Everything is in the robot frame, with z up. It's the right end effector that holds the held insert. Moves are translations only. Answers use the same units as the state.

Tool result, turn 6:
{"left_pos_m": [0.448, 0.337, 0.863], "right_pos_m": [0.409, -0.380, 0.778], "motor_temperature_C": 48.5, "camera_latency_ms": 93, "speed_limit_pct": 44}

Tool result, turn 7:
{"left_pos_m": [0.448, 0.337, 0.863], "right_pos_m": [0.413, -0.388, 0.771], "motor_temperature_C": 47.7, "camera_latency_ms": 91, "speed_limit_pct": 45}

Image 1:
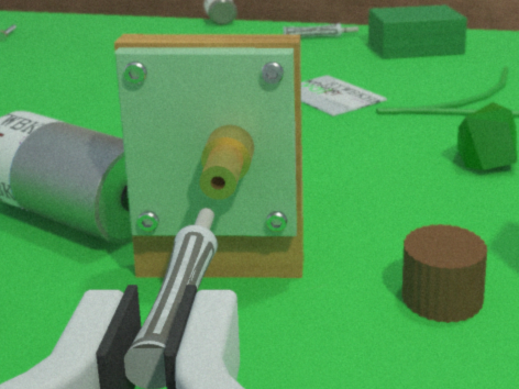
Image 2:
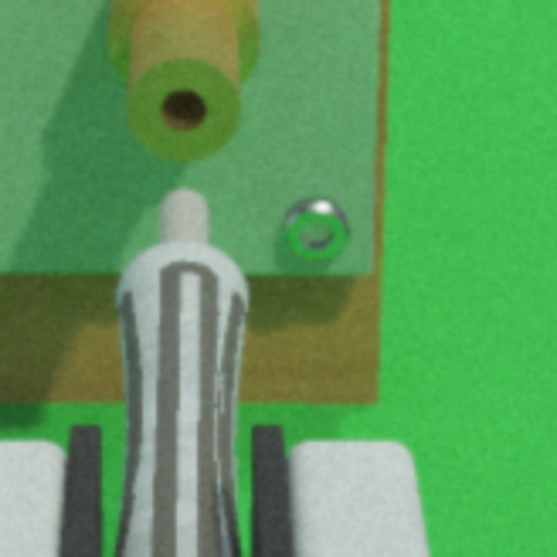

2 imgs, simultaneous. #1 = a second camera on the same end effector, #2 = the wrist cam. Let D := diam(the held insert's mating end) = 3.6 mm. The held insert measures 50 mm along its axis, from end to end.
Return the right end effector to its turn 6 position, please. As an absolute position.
[0.409, -0.380, 0.778]

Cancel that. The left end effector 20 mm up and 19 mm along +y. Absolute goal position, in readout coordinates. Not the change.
[0.448, 0.356, 0.883]
